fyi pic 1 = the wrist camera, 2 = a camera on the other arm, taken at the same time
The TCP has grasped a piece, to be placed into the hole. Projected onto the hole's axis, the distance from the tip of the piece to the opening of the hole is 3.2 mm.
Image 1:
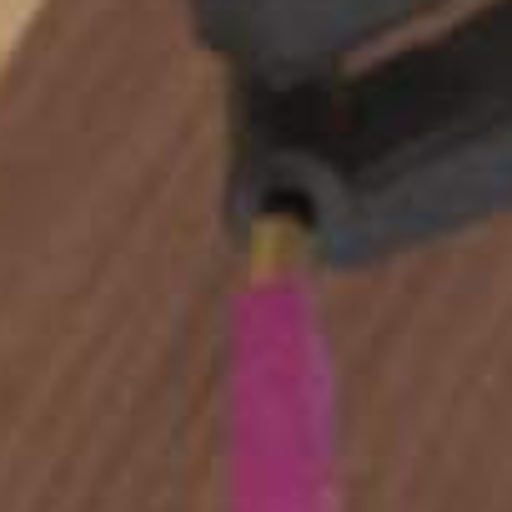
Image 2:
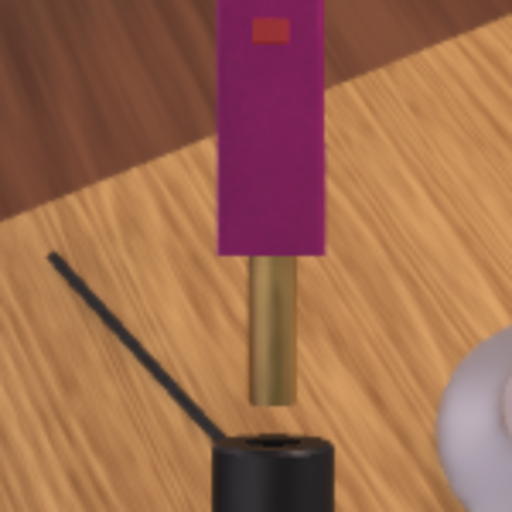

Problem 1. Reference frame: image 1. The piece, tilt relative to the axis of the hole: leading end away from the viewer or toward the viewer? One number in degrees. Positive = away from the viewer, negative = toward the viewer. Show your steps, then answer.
If it were straight, the piece would be seen about 33° from end-on
It's seen about 34° from end-on
Its tail end leans 34 - 33 = 1° away from the viewer, so its leading end points toward the viewer
So: -1
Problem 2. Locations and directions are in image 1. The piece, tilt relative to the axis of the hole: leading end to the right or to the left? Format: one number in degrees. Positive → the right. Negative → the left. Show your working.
Leading end at [279, 236]
30 mm back along its center line: [285, 480]
If it were straight, that would be at [285, 478]
The difference has a component of 0.0 px to the left
At about 14.47 px/mm, that's 0.0 / 14.47 = 0.0 mm
Its tail end leans asin(0.0 / 30) = 0° that way
So: 0
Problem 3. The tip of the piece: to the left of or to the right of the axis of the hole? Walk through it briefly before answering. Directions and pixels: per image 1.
Leading end at [279, 236], hole at [289, 212]
Gap along the axis ≈ 3.2 mm
Pushed straight in, it lands at [278, 215]
Its miss has a component of 10.6 px to the left
Scale that way ≈ 12.2 px/mm
Offset = 10.6 / 12.2 = 0.9 mm
So: Left
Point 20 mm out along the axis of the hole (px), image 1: [293, 359]
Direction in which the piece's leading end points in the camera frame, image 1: [-0.03, -0.45, 0.89]
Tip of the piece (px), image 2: [272, 403]
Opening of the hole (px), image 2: [273, 442]
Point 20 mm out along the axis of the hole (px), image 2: [273, 212]
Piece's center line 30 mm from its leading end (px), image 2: [270, 62]
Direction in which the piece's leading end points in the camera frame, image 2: [0.01, 1.00, -0.05]
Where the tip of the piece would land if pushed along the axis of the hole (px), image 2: [272, 440]
